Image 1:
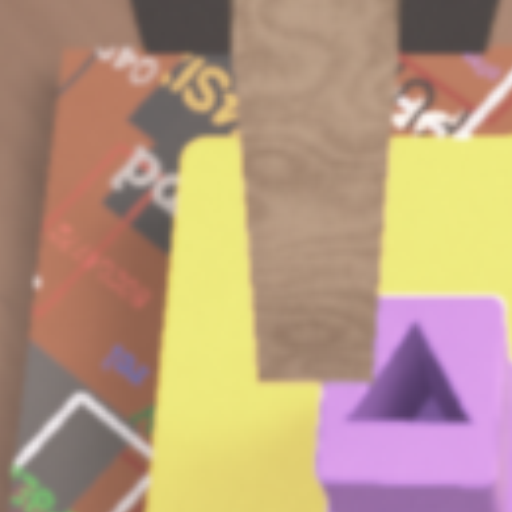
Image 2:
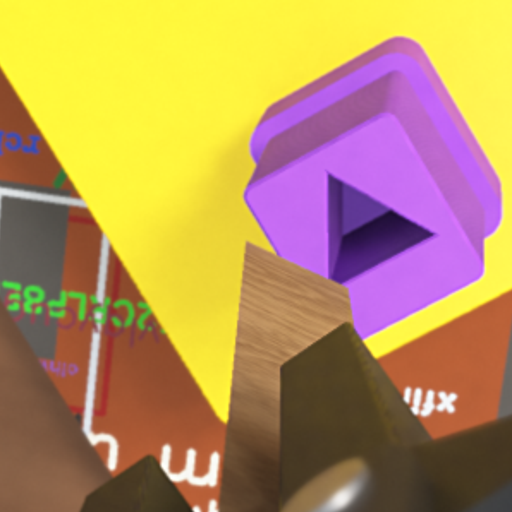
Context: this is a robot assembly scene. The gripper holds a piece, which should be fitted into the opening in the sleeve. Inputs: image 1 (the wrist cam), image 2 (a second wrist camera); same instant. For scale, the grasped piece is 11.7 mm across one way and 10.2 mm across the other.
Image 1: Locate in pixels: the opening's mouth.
[409, 386]

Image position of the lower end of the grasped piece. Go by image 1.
[315, 352]

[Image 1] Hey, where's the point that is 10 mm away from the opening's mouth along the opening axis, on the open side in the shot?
[400, 349]

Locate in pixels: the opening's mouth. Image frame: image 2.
[363, 233]

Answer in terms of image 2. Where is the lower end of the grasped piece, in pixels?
[283, 293]

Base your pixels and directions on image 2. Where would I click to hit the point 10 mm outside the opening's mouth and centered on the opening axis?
[356, 261]

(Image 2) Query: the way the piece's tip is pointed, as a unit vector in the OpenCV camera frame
[0.04, -0.14, 0.99]

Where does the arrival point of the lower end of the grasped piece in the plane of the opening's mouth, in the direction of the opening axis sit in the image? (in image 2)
[291, 269]

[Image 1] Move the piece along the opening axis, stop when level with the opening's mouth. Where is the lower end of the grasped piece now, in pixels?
[326, 382]

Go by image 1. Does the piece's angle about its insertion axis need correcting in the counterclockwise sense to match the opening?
No.

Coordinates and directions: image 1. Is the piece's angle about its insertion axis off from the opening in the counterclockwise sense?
Yes.

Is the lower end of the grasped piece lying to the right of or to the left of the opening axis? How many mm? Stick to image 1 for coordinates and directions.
8.2 mm left

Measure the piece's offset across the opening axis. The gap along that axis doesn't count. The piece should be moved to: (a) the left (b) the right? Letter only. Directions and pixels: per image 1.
b

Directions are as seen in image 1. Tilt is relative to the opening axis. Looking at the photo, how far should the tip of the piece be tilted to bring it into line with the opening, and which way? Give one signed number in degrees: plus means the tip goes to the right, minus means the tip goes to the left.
8°

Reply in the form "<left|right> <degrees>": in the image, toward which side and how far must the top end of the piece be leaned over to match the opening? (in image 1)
left 8

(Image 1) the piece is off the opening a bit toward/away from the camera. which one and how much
away, 3.3 mm

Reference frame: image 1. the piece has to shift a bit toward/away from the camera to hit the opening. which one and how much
toward, 3.3 mm

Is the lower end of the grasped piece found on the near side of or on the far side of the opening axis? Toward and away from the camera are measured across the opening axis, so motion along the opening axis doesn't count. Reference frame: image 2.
far side

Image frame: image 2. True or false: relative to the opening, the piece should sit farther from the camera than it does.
False
